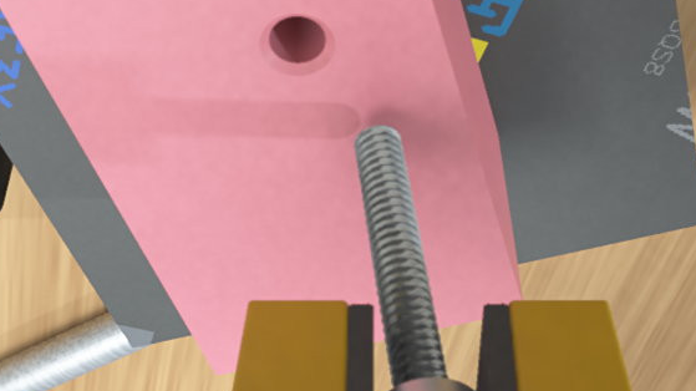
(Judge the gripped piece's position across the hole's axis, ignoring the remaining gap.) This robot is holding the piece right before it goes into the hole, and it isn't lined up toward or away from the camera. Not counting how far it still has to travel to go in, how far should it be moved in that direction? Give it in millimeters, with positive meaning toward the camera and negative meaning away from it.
+7.9 mm
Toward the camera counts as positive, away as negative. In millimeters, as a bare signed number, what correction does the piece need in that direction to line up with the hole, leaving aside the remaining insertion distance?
7.9
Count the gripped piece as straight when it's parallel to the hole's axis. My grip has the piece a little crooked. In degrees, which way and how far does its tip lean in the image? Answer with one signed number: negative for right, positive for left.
5°
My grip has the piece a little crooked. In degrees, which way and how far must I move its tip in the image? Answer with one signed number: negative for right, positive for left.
-5°
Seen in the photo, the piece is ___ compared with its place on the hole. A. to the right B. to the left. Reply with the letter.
A
